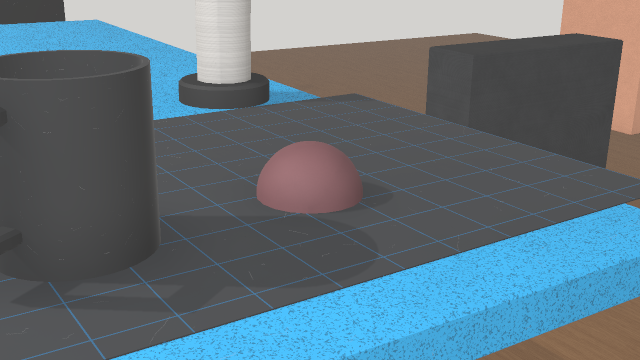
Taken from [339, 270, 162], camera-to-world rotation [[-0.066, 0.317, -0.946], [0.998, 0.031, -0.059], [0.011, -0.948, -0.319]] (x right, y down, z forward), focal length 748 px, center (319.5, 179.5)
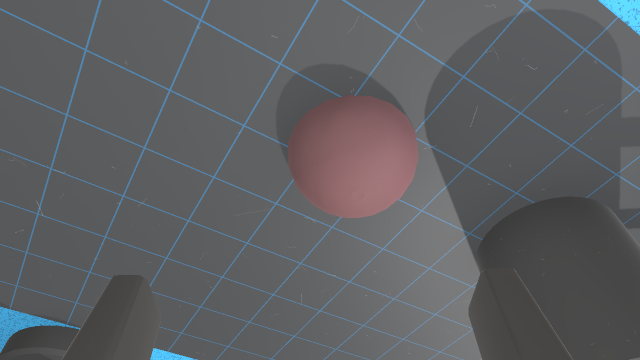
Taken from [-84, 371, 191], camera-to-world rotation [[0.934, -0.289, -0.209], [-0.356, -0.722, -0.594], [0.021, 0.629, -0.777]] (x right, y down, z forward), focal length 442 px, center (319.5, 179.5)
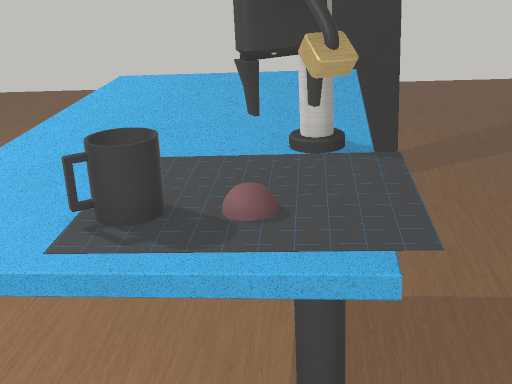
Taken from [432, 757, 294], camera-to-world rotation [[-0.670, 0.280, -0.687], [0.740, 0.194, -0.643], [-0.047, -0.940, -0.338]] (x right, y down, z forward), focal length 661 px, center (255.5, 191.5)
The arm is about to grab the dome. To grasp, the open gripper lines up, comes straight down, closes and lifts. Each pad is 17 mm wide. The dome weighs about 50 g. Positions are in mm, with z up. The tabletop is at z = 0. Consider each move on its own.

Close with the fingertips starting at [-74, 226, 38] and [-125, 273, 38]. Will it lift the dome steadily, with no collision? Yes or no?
No

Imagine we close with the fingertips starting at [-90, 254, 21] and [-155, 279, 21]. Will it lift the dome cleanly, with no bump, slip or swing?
No.
